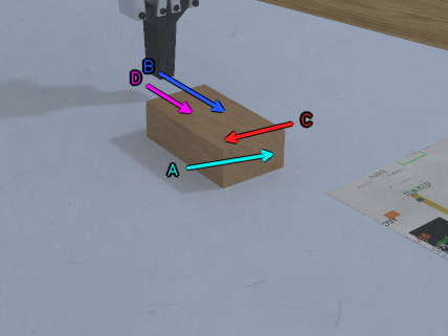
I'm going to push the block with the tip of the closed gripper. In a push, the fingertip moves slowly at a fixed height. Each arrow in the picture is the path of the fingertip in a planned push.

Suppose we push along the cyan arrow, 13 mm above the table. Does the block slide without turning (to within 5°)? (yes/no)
no

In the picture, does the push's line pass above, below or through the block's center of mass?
Below it

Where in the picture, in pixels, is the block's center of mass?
(213, 133)

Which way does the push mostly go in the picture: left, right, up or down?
right
